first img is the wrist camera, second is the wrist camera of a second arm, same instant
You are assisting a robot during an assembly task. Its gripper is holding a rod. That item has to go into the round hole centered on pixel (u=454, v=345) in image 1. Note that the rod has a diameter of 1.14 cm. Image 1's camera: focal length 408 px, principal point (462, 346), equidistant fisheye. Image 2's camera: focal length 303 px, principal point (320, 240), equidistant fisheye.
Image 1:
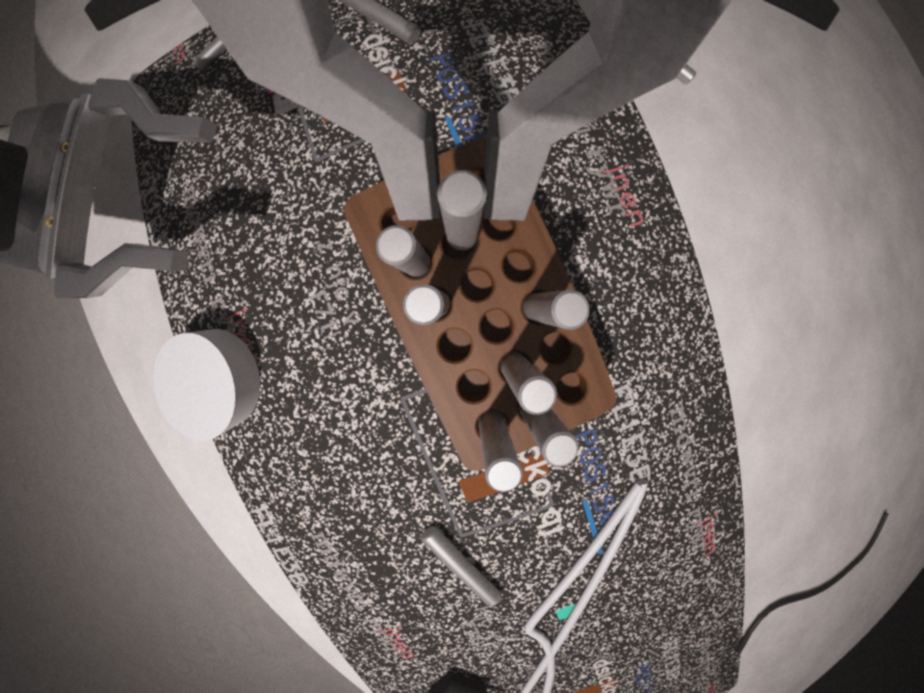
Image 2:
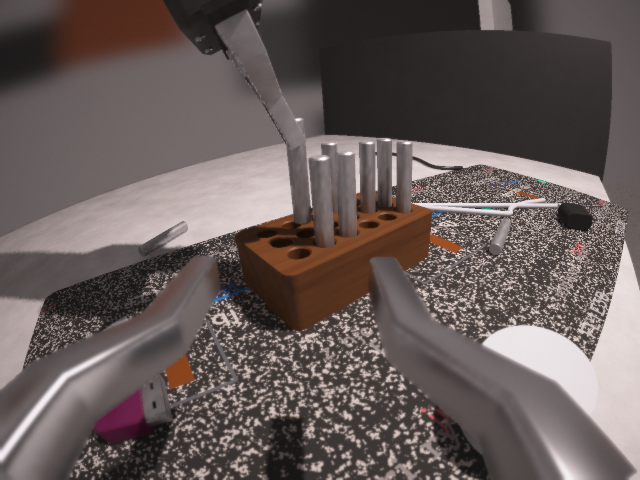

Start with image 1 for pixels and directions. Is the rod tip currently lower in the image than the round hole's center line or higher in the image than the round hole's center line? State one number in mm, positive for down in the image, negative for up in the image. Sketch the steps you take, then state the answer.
Tip at (461, 236), round hole at (454, 345)
Gap along the axis ≈ 7.3 mm
Pushed straight in, it lands at (461, 239)
Its miss has a component of 107.3 px up in the image
Scale that way ≈ 2.49 px/mm
Offset = 107.3 / 2.49 = 43.1 mm
So: -43.1
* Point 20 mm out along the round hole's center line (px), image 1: (453, 351)
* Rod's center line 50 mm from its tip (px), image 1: (461, 206)
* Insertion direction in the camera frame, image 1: [0.00, -0.11, 0.99]
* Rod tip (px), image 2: (303, 221)
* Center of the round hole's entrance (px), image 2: (368, 223)
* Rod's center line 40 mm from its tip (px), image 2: (297, 159)
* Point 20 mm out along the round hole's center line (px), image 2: (368, 195)
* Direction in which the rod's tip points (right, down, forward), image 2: [0.07, 0.90, 0.44]
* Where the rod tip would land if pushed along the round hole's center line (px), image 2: (304, 232)
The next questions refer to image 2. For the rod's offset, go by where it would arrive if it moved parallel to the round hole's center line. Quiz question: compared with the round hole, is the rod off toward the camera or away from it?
Toward it
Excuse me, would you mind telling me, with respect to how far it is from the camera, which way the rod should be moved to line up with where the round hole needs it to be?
Farther from the camera
